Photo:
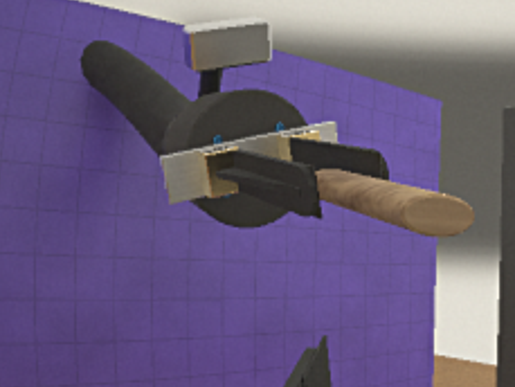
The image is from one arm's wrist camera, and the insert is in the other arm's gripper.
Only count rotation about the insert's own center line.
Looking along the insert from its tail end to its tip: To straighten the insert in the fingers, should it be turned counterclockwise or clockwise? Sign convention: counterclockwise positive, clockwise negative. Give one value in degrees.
-17.9
